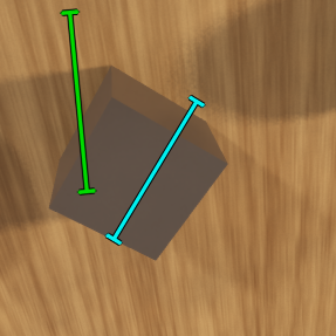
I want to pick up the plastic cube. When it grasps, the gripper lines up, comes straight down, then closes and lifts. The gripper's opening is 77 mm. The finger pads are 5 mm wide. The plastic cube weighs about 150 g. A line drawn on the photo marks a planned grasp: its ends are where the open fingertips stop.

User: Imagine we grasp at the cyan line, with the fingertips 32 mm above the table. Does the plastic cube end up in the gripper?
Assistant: Yes
